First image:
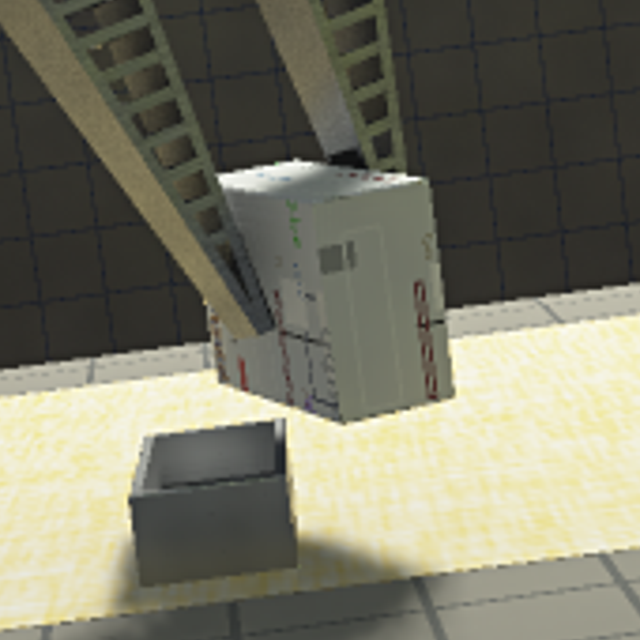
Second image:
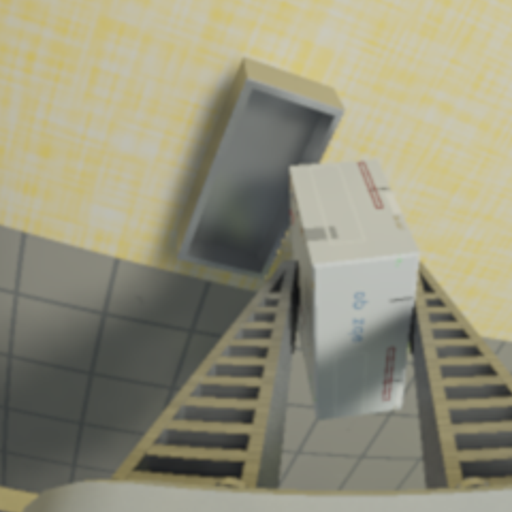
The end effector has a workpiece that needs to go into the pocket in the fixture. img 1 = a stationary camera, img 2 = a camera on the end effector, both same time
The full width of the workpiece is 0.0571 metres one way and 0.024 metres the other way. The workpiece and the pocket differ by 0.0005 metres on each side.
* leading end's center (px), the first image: (332, 391)
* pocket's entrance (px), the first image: (210, 454)
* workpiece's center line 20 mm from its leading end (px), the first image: (318, 291)
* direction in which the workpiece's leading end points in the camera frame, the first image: [0.13, 0.97, 0.19]
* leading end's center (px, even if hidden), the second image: (333, 244)
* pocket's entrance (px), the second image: (256, 188)
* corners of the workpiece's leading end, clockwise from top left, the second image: (291, 167), (374, 160), (367, 307), (297, 316)
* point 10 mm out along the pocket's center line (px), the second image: (260, 207)
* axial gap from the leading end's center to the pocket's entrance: 10 mm
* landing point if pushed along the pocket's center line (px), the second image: (326, 225)
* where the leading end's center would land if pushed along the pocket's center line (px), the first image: (338, 443)
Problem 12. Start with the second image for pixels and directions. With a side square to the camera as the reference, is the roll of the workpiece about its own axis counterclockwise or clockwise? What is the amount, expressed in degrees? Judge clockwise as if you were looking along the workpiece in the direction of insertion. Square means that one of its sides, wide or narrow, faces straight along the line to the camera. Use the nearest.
13 degrees clockwise
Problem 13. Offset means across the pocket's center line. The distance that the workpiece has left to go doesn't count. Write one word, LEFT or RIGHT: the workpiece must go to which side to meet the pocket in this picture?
LEFT
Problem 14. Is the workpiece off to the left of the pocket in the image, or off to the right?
It's off to the right.
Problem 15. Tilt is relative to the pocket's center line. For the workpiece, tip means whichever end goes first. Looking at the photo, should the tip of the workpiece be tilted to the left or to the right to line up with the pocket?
To the left.
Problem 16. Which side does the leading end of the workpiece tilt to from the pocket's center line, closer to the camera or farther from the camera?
closer
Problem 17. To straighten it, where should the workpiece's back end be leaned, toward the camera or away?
It should be leaned toward the camera.
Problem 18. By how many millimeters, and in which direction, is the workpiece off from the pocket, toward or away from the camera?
19 mm away from the camera
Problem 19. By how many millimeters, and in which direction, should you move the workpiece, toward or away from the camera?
19 mm toward the camera
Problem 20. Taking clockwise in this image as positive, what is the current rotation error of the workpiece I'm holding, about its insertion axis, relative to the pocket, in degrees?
-24°
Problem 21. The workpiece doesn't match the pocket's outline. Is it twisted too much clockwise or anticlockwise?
anticlockwise
